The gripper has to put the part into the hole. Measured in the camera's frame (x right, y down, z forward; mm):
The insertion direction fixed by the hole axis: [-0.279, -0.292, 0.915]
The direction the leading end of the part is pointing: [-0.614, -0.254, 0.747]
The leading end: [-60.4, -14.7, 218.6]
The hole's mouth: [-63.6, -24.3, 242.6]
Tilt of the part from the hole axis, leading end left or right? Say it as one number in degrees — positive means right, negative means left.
-21.7
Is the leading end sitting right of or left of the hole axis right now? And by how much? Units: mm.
4 mm left
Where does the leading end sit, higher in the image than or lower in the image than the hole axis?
Lower
